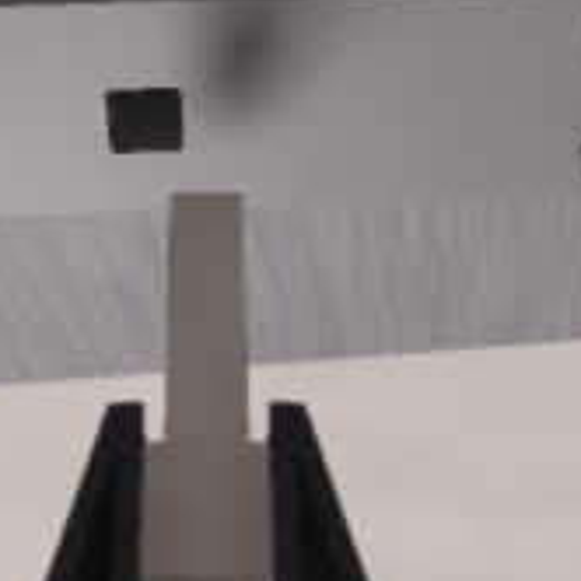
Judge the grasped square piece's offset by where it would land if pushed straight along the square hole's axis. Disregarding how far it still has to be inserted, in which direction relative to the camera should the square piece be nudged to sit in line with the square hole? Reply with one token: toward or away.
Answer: toward
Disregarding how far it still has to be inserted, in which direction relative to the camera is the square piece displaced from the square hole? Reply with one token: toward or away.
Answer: away
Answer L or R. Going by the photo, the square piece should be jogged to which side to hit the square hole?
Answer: L
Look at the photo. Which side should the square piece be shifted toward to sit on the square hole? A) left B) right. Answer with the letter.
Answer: A
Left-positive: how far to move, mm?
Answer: 6.4 mm
